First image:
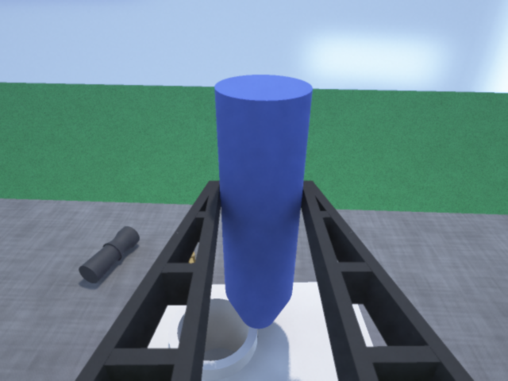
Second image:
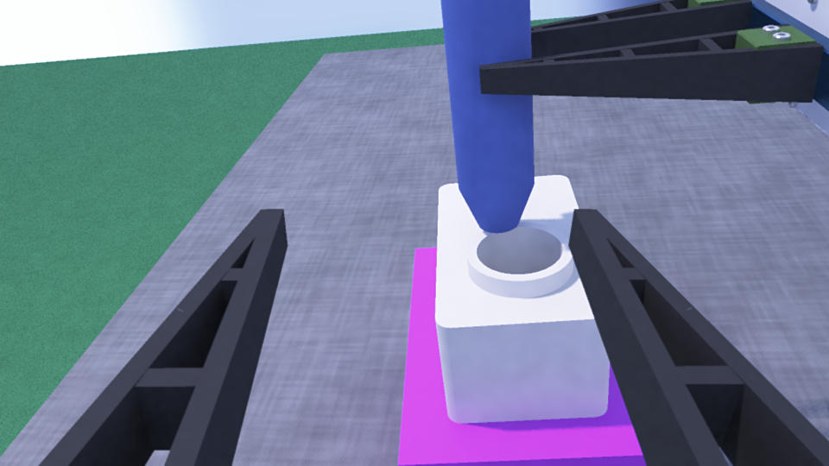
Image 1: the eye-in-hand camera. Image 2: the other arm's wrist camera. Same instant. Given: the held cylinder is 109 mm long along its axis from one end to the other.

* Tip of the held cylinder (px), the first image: (258, 313)
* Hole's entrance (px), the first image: (213, 326)
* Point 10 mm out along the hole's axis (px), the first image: (212, 312)
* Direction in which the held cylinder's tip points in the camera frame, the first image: [-0.01, 0.85, 0.53]
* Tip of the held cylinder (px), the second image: (498, 222)
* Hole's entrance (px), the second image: (519, 249)
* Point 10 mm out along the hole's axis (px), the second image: (518, 227)
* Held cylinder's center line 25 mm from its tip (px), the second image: (495, 169)
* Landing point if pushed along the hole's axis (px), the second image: (498, 222)
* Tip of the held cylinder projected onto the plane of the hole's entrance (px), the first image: (258, 313)
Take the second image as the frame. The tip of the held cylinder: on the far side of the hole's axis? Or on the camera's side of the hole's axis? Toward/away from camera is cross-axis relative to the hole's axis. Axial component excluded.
Far side
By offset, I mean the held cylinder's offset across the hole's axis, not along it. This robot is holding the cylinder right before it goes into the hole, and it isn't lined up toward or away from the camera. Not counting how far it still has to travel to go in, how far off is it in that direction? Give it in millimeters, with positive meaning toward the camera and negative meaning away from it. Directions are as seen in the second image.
-20.9 mm
